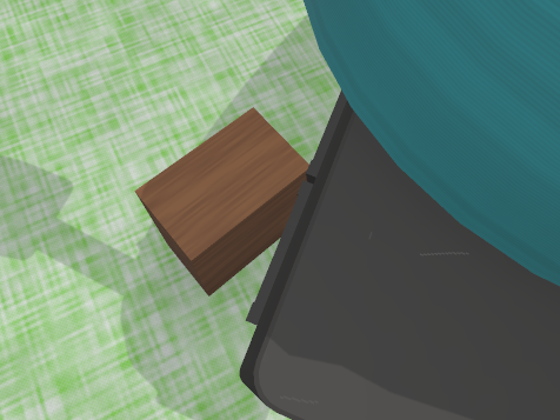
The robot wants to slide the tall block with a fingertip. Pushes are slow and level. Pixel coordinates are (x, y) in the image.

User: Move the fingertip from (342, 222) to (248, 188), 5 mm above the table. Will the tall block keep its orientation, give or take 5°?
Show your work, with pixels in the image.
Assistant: In the image, it goes mostly left.
The center of mass is at (228, 211). Projected to the push's height, it's at (231, 232).
The push's line passes above the center of mass.
Pushing left, above the center of mass, turns it counterclockwise.
Answer: No.
